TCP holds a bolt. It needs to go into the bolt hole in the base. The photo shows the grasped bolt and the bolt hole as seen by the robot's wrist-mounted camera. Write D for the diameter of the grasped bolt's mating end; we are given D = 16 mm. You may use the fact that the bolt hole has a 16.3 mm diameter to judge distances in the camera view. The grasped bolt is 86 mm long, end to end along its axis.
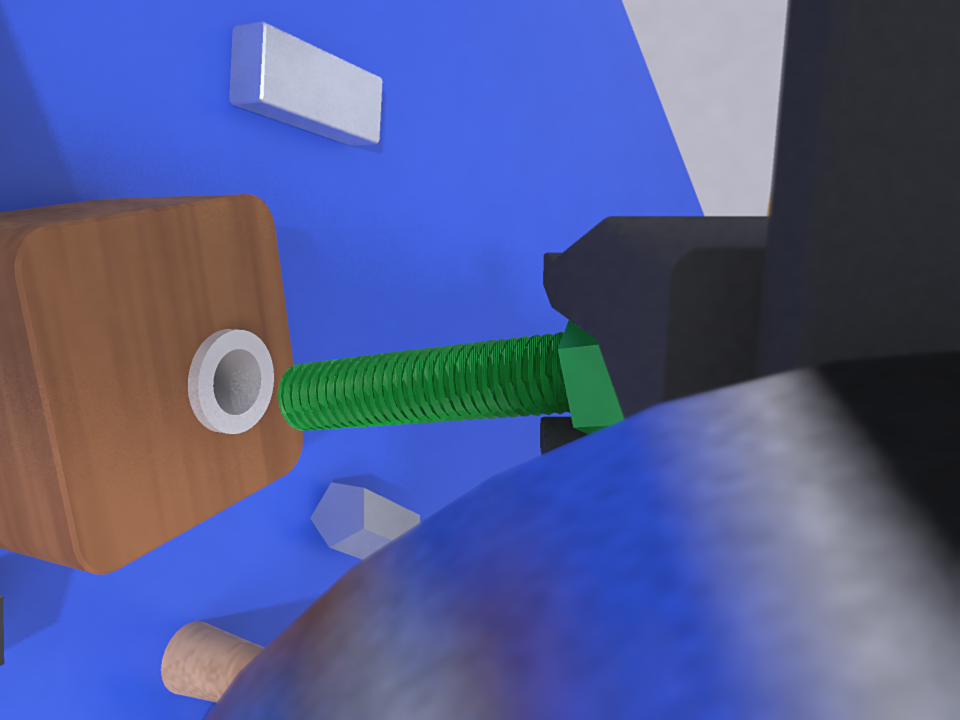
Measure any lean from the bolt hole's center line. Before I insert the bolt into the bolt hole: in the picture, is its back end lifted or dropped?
Lifted
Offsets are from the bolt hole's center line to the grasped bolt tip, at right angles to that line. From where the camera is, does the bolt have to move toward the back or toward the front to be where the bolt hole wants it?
back
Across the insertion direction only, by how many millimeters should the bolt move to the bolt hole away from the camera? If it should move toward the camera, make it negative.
+2.5 mm
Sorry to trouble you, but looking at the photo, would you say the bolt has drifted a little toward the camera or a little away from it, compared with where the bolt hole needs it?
toward
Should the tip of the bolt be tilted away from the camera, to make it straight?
No
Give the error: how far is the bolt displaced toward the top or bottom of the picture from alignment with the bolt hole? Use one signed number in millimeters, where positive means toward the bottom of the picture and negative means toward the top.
+2.1 mm
